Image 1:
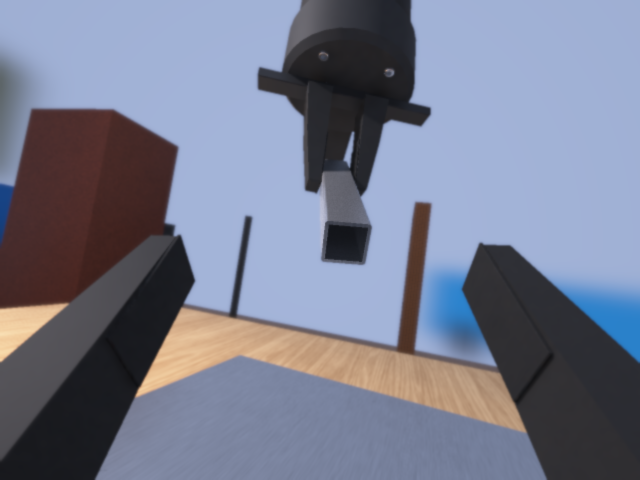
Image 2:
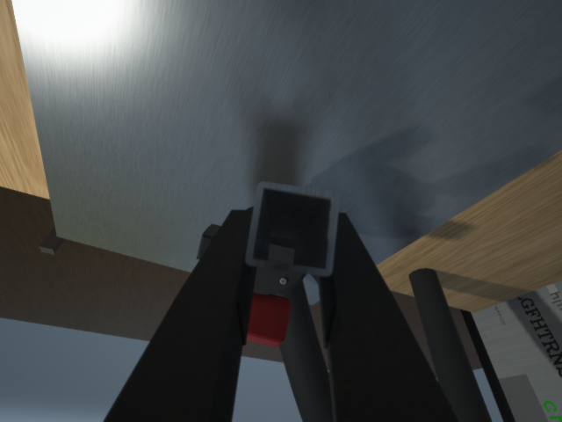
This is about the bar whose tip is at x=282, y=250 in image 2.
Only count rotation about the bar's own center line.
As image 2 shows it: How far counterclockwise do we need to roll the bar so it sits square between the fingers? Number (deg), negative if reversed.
6

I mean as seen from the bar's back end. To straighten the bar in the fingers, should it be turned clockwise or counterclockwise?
Counterclockwise

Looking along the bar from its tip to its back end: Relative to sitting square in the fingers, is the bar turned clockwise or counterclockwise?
Counterclockwise
